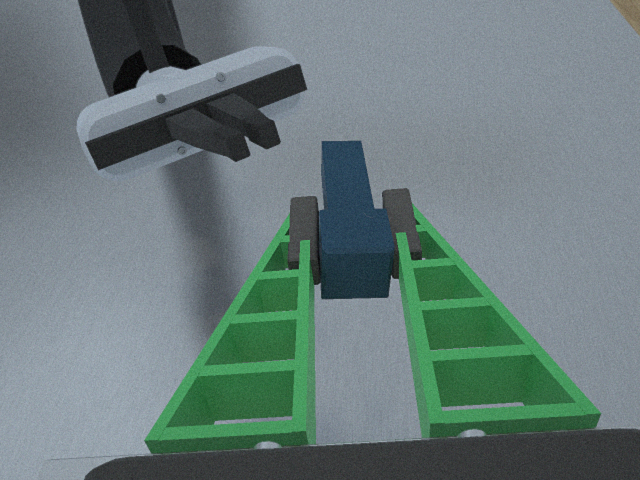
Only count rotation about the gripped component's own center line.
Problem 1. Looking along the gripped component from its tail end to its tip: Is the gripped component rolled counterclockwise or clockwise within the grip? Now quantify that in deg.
clockwise, 6°
